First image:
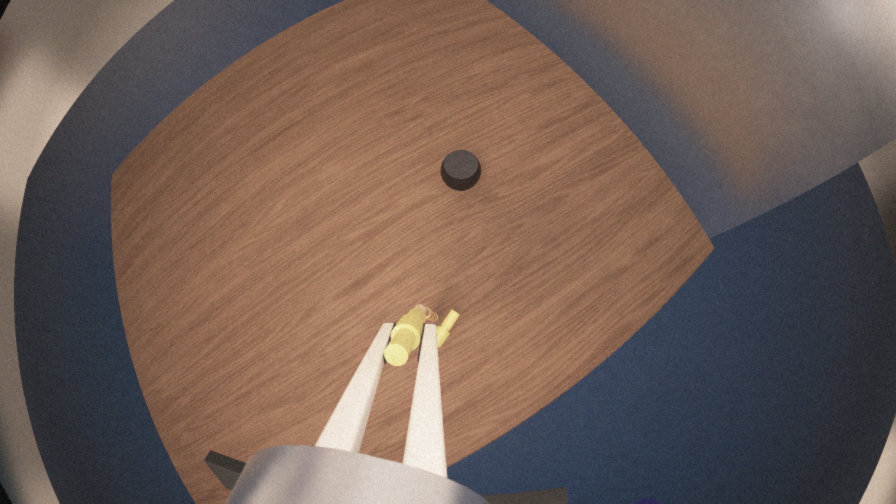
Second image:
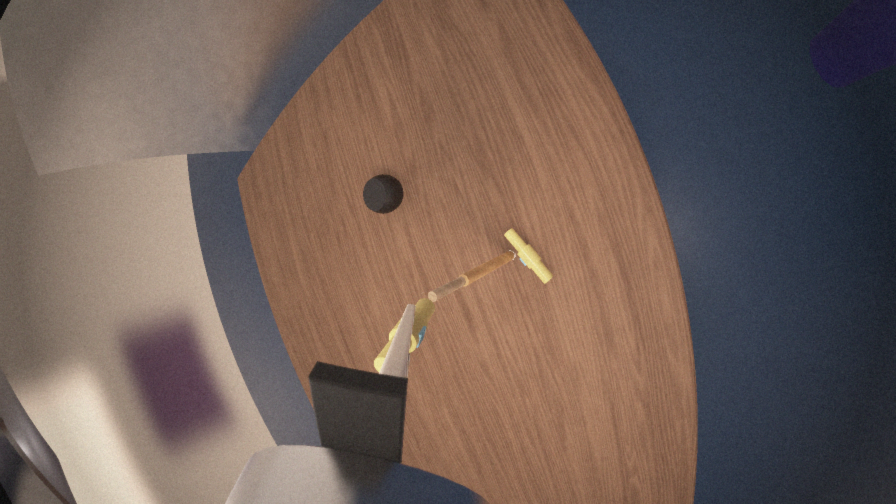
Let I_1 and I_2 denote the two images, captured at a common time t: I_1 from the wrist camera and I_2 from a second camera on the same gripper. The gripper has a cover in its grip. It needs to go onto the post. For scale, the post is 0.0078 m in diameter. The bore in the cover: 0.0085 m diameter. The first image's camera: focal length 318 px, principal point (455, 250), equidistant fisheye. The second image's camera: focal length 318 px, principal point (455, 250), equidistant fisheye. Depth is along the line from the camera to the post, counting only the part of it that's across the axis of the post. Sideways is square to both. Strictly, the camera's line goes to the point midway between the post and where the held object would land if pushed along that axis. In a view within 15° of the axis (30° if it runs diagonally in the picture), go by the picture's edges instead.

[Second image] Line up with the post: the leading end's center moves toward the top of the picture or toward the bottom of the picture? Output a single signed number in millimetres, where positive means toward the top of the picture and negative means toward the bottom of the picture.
4.1
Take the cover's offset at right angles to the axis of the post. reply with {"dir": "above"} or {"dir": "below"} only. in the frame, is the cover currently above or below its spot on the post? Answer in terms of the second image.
{"dir": "below"}
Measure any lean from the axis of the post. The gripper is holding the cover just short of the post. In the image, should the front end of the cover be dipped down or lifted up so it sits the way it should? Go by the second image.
down
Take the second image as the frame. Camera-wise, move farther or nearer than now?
Farther
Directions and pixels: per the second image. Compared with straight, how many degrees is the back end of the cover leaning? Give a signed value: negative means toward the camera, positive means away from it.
-12°
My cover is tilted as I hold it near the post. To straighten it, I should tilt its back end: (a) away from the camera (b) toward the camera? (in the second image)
a
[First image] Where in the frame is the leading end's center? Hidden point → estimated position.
(416, 316)
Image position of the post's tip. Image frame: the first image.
(419, 309)
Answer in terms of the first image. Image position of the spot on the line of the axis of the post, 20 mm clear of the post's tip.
(415, 307)
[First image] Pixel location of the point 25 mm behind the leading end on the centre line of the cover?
(410, 328)
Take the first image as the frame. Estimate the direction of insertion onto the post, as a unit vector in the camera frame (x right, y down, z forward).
[0.00, 0.24, 0.97]
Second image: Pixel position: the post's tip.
(430, 297)
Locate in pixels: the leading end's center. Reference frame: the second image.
(426, 306)
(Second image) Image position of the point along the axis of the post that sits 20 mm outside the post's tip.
(412, 306)
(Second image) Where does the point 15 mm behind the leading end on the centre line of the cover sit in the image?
(418, 317)
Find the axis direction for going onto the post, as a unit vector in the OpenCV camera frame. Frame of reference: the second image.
[0.53, -0.19, 0.83]
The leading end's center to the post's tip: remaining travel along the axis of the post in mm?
13.0 mm
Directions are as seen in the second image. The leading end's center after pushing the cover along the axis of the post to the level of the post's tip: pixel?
(437, 300)
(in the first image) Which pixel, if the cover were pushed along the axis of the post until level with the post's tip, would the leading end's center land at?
(419, 317)
